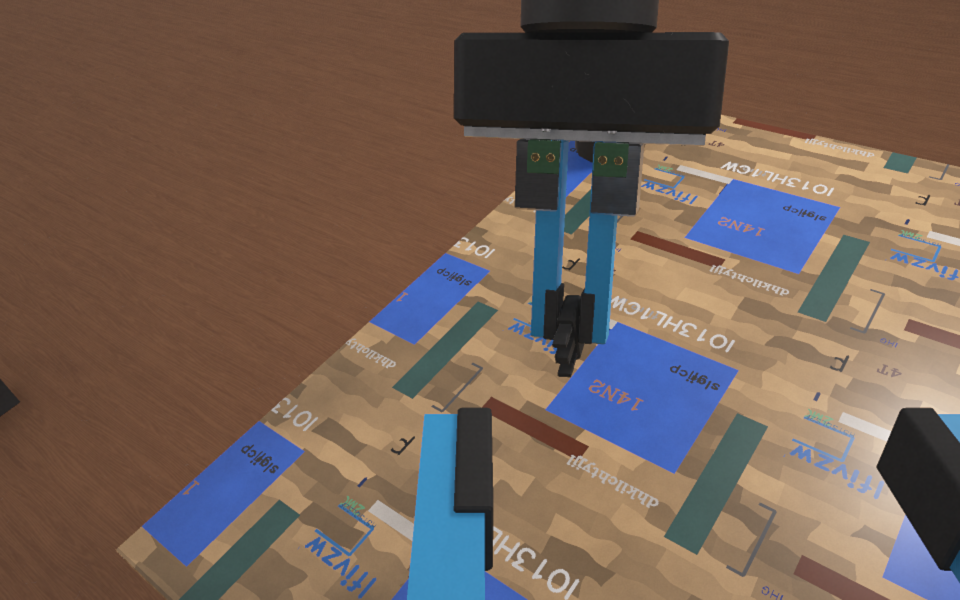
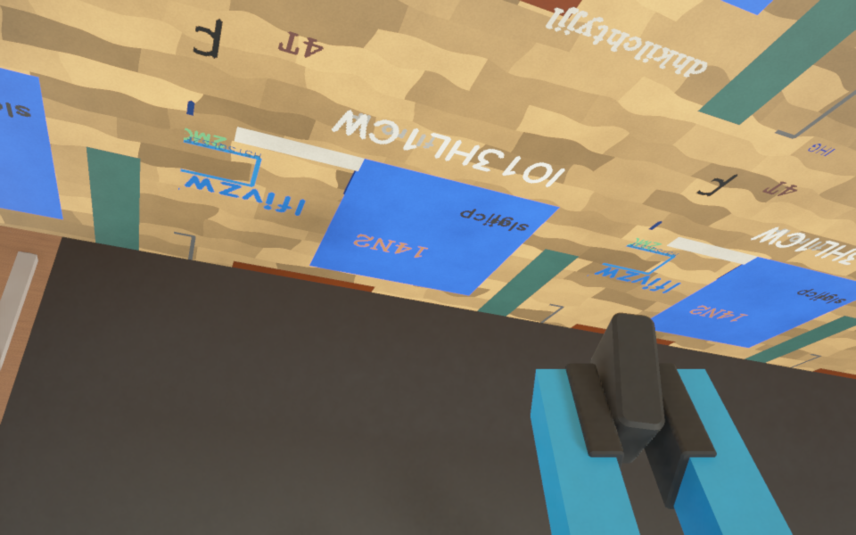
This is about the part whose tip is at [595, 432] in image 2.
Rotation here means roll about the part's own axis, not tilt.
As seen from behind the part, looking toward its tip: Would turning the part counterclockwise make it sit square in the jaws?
Yes
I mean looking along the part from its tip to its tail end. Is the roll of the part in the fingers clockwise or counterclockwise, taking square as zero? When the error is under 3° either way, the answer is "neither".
Counterclockwise
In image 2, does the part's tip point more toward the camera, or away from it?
Away
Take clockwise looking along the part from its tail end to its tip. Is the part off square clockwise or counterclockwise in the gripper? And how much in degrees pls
Clockwise, 7°
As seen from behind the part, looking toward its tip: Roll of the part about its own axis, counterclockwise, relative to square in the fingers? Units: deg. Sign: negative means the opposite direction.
-7
